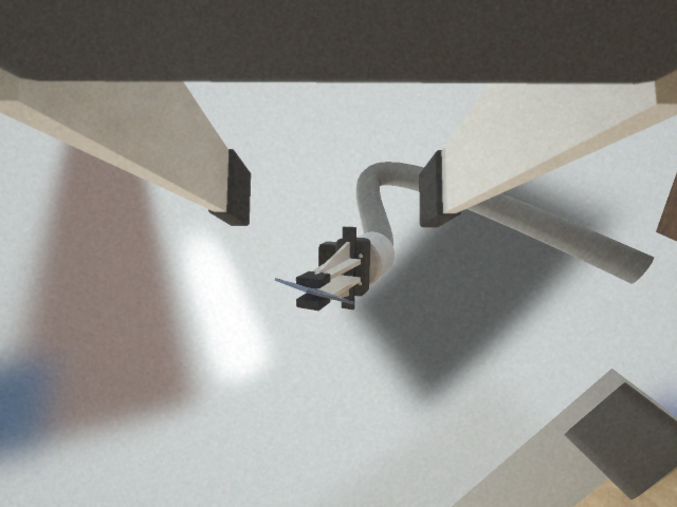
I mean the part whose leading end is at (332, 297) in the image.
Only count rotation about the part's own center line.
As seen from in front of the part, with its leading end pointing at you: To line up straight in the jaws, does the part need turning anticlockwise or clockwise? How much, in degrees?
23° anticlockwise
